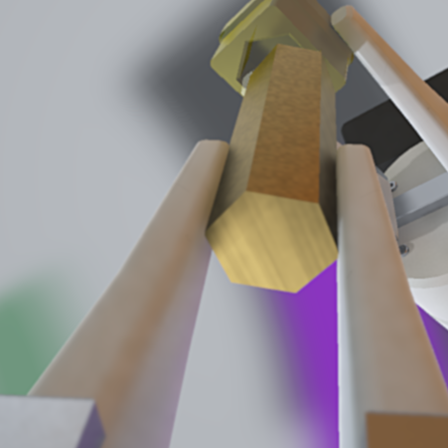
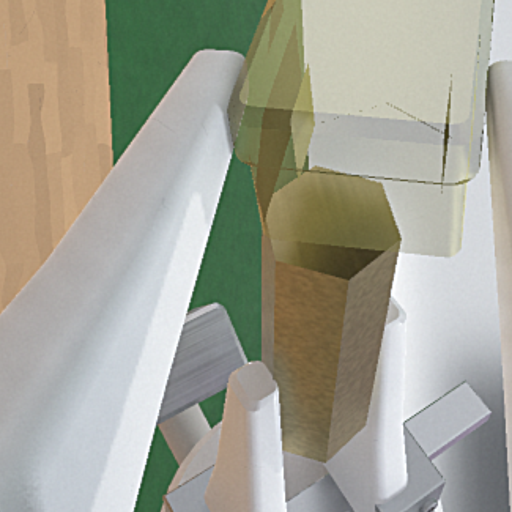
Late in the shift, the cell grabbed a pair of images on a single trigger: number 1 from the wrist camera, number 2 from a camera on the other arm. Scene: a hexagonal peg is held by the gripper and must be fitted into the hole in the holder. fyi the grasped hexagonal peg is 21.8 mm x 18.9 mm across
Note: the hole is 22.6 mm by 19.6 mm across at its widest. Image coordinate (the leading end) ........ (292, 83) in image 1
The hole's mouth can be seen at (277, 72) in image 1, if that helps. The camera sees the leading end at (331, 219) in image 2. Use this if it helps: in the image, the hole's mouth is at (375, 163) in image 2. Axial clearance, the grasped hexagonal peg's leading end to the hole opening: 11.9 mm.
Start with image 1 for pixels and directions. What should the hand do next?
Swing the hexagonal peg's rear end 3.5° left and 5.8° to the far side, pivoting on its leading end. Roll it 24.0° counterclockwise, as seen from its rear end. Shift the hexagonal peg 0.005 m left and 0.005 m to the far side. Then slide it straight in.
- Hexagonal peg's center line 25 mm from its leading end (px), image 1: (286, 130)
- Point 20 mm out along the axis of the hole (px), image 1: (264, 110)
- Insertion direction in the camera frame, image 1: [0.13, -0.61, 0.78]
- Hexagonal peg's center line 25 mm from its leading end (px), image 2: (322, 309)
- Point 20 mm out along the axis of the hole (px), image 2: (378, 248)
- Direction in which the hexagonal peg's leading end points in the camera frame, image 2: [0.11, -0.71, -0.70]
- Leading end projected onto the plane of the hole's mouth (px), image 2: (326, 166)
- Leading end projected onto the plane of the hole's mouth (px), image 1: (298, 62)
